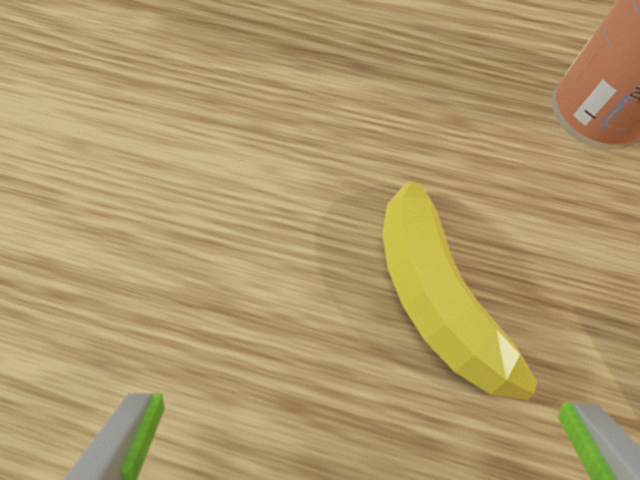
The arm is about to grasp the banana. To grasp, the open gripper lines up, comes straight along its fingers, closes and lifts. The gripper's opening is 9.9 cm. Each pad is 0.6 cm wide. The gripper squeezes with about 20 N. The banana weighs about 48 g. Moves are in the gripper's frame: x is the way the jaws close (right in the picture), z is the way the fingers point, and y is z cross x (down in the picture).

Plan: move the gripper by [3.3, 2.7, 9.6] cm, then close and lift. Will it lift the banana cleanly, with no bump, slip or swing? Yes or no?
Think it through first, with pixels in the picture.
Open fingertips: [309, 280] and [524, 285]
Their height above the table: 0.7 cm
Way in: clear.
The fingers overlap it by 3.2 cm from their tips.
Width at the pads: 3.8 cm
Once gripped, the pads press on it about 10° from head-on.
Weight: about 48 g
Center of mass: [441, 288]
The pads can hold that.
Answer: Yes

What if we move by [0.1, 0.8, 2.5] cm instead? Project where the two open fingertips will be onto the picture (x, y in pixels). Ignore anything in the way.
[196, 353] and [519, 360]

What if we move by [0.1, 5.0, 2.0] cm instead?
[206, 458] and [497, 465]

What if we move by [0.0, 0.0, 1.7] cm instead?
[183, 352] and [532, 360]
